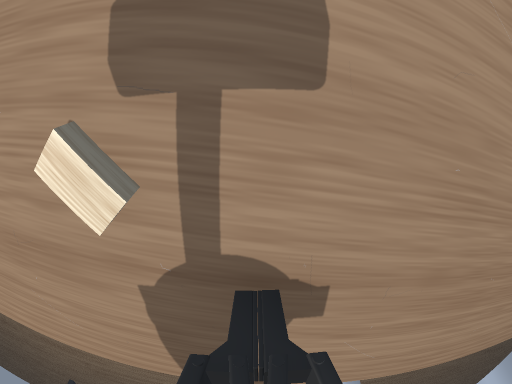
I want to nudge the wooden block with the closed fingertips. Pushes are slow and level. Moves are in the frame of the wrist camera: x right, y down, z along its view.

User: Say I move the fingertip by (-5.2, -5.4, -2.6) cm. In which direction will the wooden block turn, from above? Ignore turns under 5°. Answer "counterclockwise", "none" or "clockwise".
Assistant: counterclockwise

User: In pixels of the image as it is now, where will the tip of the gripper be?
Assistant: (121, 185)

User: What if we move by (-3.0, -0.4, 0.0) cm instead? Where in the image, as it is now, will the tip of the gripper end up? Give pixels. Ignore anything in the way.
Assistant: (194, 290)
